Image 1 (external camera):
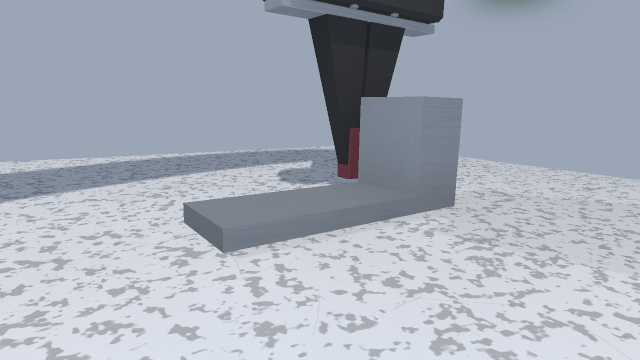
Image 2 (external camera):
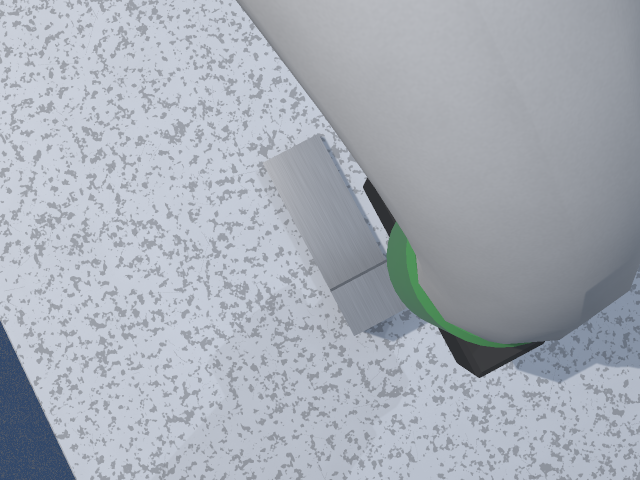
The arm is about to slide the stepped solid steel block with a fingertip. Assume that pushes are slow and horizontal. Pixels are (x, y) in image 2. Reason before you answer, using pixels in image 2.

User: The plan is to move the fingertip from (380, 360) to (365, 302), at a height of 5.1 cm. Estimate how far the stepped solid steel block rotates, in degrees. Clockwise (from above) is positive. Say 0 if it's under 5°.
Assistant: Center of mass: (353, 265)
The line of the push goes through the center of mass.
That leaves almost no lever to turn it.
Answer: 0
